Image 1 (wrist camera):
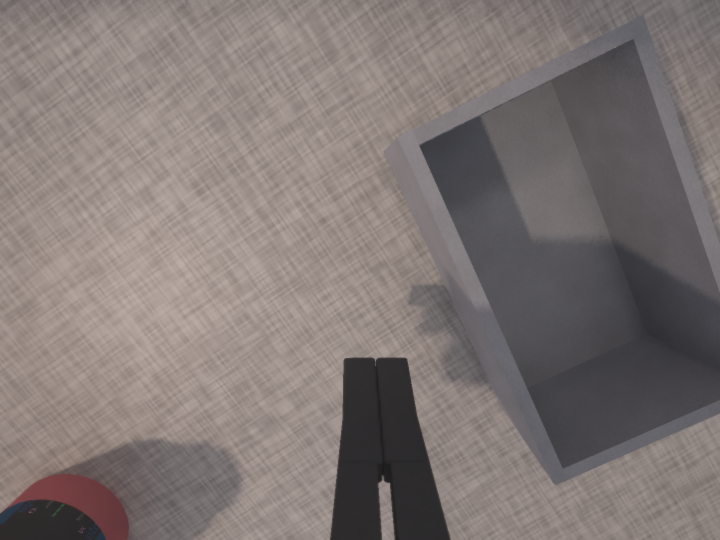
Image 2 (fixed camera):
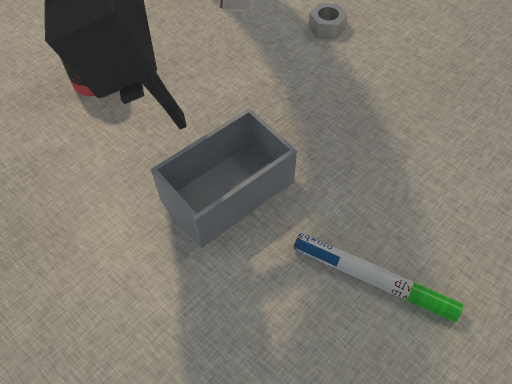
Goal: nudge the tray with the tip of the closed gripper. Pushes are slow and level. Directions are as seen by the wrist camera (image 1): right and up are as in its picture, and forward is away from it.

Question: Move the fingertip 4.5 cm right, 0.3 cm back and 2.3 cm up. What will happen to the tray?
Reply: It slides along with almost no turn.

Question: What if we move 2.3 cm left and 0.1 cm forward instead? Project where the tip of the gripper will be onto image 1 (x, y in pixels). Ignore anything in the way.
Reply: (295, 366)

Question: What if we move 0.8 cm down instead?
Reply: (375, 394)
